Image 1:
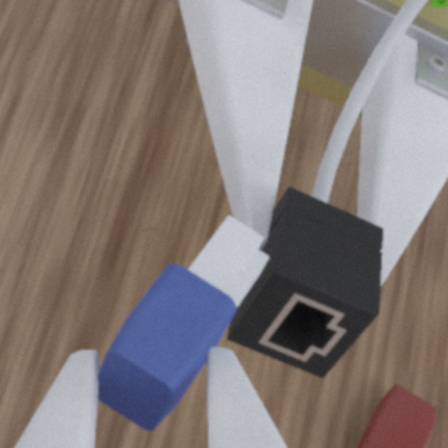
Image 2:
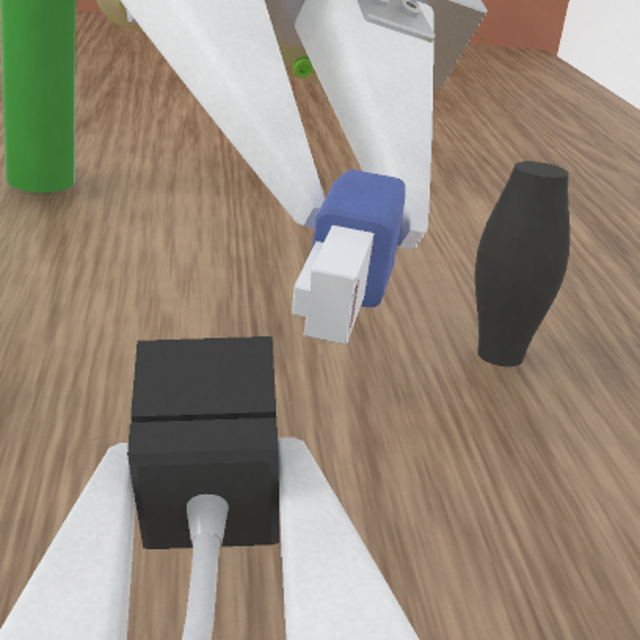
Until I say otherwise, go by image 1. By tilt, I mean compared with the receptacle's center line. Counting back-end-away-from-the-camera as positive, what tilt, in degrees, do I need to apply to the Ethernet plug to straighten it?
-3 degrees
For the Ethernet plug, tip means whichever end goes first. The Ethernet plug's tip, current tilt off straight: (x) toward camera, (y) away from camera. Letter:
x
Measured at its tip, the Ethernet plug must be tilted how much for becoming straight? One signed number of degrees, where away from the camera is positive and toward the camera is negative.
+3°
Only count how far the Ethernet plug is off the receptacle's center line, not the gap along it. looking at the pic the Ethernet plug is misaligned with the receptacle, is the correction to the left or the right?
to the right
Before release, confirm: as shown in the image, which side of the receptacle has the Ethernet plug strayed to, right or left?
Left
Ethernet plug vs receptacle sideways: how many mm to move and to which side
13 mm, right
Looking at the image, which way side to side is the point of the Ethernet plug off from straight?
Right
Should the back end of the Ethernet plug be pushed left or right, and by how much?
Right, 19°
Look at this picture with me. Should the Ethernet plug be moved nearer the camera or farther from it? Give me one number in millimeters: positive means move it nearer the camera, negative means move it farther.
-19 mm
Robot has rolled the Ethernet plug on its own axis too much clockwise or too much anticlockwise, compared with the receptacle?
anticlockwise
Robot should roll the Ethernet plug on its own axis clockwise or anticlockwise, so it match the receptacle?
clockwise
